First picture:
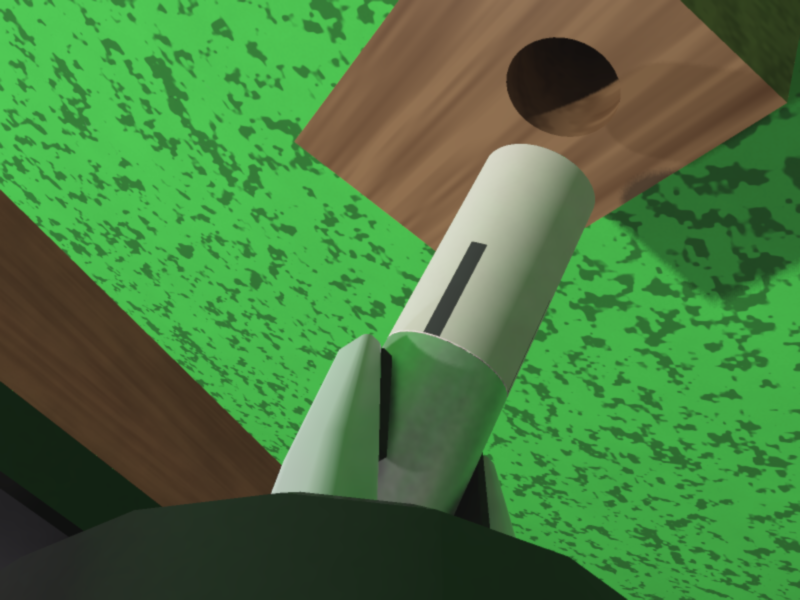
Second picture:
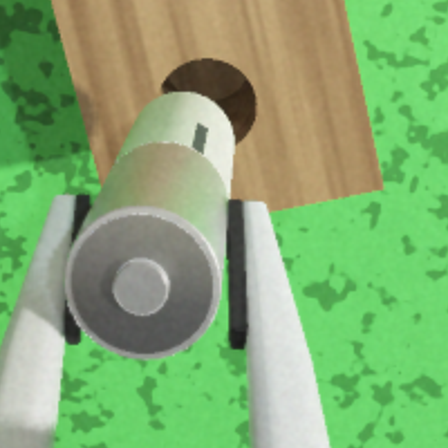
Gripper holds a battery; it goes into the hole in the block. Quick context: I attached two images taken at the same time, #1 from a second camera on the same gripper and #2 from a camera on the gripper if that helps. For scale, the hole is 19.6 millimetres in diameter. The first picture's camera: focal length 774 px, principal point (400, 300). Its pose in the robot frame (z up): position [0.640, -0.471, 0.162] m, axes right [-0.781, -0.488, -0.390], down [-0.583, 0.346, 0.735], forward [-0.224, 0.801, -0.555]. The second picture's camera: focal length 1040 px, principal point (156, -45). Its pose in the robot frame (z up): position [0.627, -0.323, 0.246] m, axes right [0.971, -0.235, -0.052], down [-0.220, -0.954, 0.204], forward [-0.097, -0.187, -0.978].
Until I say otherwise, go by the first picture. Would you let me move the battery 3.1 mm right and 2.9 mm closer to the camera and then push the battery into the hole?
Not yet. That move goes the wrong way. Swing the battery's tail end 2° right and 8° closer to the camera, pivoting on its leading end. Move the battery 3.1 mm left and 2.9 mm closer to the camera. Then slide it straight in.
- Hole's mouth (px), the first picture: (561, 89)
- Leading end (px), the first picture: (539, 185)
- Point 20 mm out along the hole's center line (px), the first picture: (526, 165)
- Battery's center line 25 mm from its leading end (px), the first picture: (475, 311)
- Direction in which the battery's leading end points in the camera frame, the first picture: [0.44, -0.78, 0.44]
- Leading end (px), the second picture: (182, 142)
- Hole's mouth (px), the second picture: (206, 106)
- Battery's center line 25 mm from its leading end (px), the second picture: (170, 183)
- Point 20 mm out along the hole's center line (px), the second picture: (206, 145)
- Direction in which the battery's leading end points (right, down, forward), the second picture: [0.10, -0.07, 0.99]
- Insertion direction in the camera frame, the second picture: [0.05, -0.20, 0.98]
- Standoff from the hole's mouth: 20.0 mm
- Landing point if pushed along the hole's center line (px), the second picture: (185, 103)
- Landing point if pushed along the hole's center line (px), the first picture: (572, 109)
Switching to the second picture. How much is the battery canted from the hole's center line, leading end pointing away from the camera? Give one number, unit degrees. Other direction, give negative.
7
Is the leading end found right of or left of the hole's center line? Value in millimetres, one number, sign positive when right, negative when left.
-4.2
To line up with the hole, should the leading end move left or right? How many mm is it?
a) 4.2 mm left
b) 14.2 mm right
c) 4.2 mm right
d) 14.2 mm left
c
